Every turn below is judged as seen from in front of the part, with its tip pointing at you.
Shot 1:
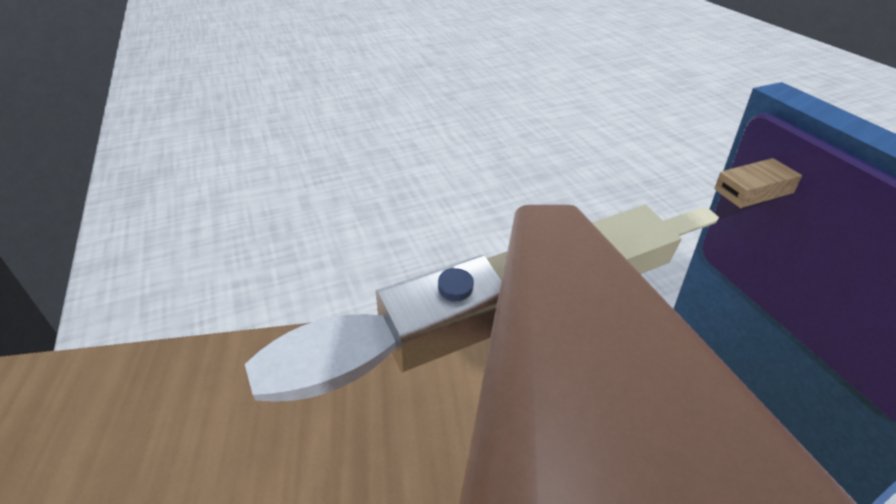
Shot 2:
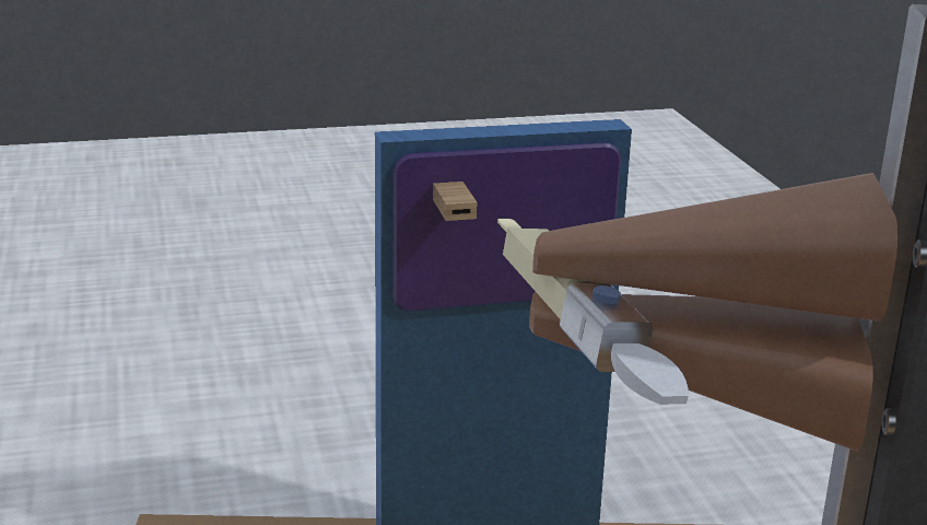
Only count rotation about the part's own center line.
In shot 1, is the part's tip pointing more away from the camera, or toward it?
Away
